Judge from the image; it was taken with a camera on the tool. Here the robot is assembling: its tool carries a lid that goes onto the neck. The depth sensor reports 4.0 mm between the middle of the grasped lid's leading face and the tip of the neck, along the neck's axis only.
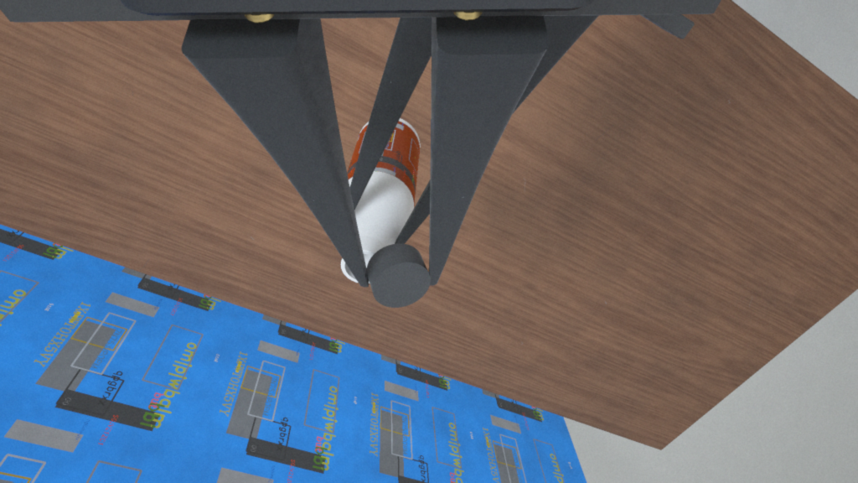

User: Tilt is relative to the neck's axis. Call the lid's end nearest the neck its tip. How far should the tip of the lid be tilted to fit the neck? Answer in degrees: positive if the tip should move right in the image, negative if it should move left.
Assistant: +18°

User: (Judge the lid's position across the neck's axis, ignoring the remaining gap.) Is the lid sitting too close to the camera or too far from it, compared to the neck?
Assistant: Too close

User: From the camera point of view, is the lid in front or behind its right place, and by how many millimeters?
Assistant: In front, 7 mm
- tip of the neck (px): (363, 267)
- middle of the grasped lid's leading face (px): (394, 265)
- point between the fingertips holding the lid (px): (398, 282)
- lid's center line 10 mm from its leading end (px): (400, 282)
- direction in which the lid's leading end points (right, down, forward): [-0.29, -0.59, 0.75]
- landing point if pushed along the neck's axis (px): (395, 259)
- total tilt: 19°
